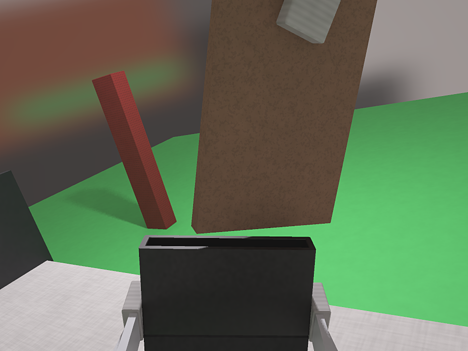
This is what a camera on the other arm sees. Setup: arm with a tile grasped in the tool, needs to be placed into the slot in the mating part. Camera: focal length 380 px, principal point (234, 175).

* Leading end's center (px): (265, 224)
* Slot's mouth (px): (227, 242)
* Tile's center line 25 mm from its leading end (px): (274, 161)
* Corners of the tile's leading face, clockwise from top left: (191, 226), (321, 217), (330, 223), (196, 234)
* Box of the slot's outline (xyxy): [145, 237, 309, 247]
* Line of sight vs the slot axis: 64°
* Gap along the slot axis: 3 mm
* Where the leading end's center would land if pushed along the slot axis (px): (264, 231)
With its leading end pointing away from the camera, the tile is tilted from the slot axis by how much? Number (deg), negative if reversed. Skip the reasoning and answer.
+1
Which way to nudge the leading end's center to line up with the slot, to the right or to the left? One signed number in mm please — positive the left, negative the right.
+14
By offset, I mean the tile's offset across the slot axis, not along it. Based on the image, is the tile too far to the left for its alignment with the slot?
No
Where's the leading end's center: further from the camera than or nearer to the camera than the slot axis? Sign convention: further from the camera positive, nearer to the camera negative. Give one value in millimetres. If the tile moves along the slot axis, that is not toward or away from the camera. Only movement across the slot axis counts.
+10
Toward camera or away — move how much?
10 mm toward the camera.
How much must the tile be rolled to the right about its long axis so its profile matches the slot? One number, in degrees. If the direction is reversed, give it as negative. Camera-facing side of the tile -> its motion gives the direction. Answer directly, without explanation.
-23
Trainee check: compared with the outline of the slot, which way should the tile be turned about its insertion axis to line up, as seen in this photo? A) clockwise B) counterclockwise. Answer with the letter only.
A
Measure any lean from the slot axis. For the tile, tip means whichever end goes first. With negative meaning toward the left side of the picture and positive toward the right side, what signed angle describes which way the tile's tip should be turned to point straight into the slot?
+6°
